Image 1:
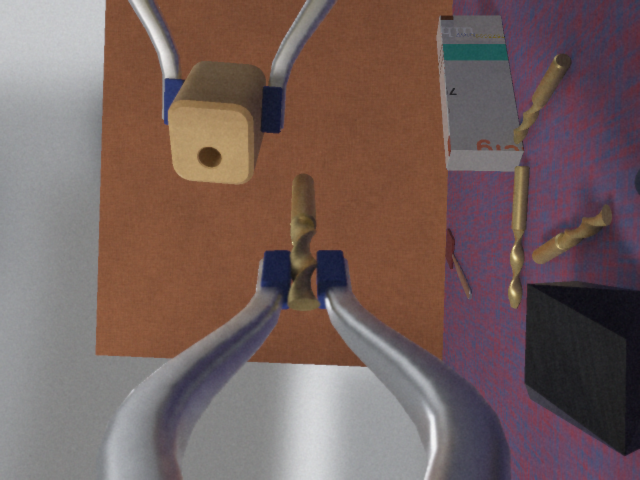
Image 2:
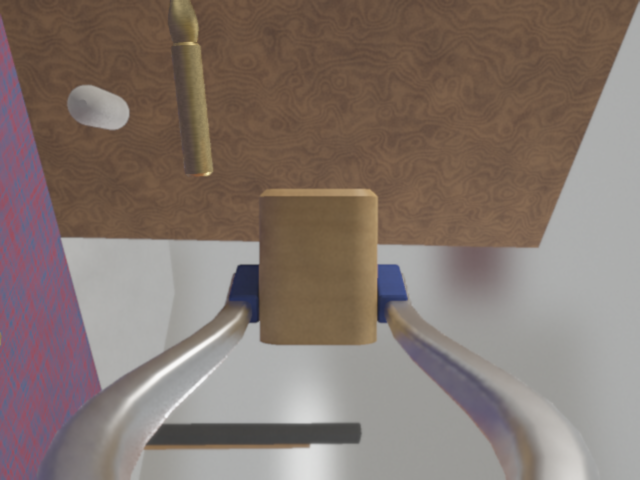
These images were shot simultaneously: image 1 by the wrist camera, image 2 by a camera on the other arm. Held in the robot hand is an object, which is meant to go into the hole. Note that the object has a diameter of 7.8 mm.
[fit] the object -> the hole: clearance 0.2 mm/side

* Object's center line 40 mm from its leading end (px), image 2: (183, 24)
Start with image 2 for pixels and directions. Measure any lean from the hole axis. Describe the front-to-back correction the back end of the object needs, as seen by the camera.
Leaning away from the camera
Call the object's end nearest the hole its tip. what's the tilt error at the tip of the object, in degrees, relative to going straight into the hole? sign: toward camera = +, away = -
-10°
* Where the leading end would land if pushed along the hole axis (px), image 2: (199, 193)
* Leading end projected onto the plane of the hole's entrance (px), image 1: (304, 175)
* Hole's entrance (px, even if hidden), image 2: (320, 192)
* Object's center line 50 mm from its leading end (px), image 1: (303, 249)
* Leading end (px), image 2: (199, 175)
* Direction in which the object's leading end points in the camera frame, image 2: [0.06, 0.97, 0.22]
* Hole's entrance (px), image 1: (209, 157)
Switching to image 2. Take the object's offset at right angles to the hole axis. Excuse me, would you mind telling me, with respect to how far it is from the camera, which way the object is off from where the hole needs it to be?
Too far from the camera
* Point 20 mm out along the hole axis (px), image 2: (320, 119)
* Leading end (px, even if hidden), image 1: (303, 183)
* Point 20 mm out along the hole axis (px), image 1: (198, 187)
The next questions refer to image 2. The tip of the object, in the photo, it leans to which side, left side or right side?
right
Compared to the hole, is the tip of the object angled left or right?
Right.
